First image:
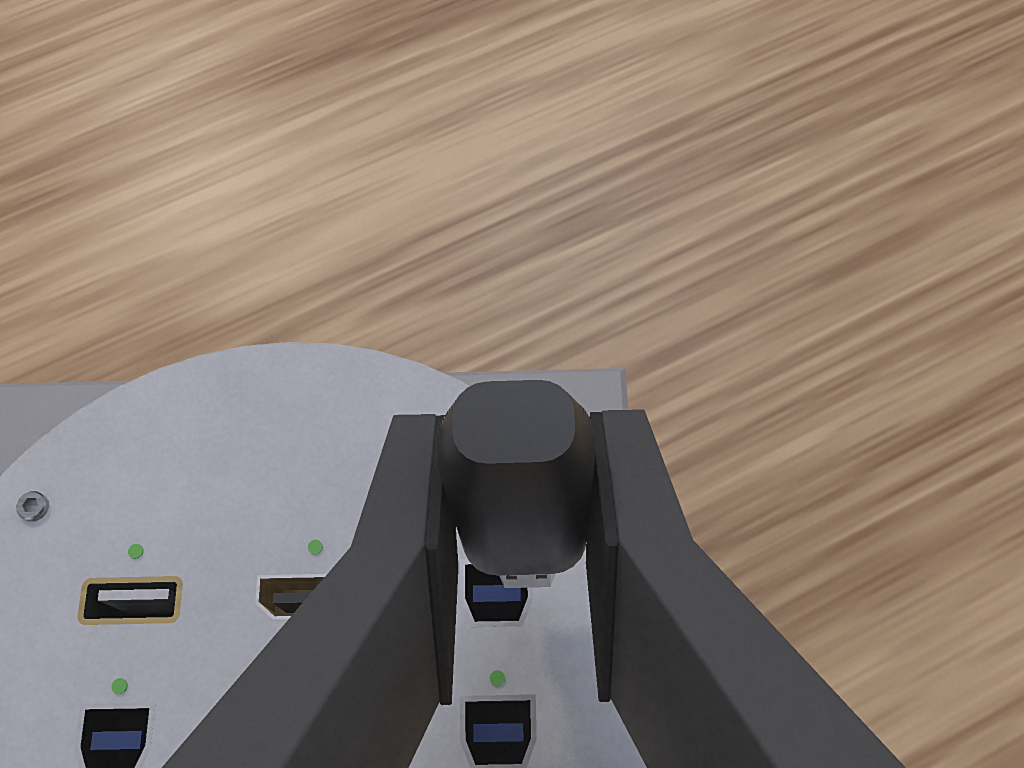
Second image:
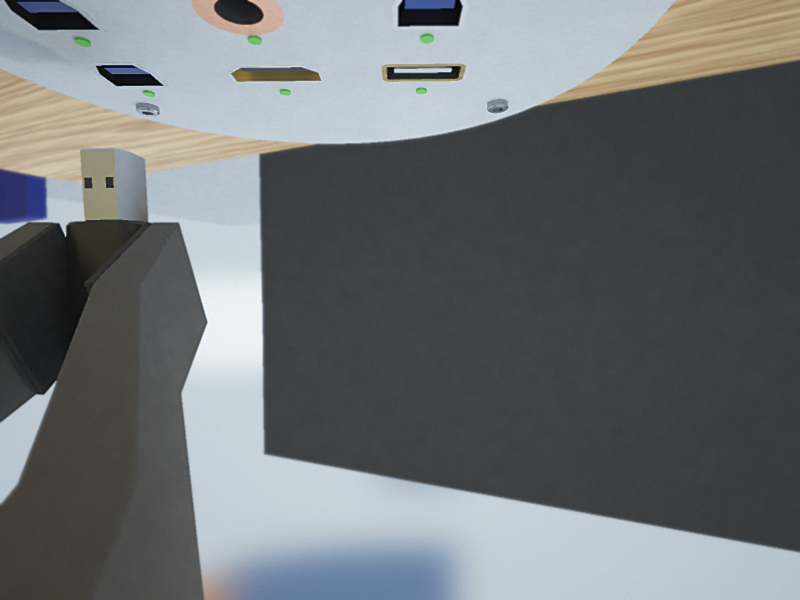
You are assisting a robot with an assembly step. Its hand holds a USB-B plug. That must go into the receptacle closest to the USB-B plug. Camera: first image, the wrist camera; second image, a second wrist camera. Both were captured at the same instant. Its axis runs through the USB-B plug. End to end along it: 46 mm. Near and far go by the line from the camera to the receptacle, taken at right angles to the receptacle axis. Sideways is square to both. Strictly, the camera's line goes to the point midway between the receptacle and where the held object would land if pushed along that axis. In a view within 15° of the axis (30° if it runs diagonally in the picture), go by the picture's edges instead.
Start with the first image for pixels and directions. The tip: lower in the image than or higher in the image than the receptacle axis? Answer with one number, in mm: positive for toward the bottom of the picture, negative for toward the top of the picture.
-1.9
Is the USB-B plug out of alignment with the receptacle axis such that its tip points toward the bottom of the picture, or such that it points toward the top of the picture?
down
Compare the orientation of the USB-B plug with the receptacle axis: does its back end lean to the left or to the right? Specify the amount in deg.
0.9° left
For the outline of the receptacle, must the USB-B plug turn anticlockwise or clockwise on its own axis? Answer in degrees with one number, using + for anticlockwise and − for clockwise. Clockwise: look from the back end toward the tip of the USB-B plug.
0.0
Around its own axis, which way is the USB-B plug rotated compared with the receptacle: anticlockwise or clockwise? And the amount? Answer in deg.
0.0°
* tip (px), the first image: (527, 558)
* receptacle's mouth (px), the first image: (496, 592)
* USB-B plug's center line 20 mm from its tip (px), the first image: (522, 511)
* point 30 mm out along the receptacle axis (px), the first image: (485, 541)
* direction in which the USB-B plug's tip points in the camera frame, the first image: [0.04, 0.41, 0.91]
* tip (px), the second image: (110, 153)
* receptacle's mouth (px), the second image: (127, 75)
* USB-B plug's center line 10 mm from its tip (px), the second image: (113, 211)
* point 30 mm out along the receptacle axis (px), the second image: (131, 255)
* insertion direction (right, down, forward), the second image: [-0.01, -1.00, -0.02]
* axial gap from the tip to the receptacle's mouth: 12.3 mm
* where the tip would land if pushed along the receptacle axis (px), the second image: (108, 80)
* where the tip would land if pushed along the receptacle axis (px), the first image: (527, 577)
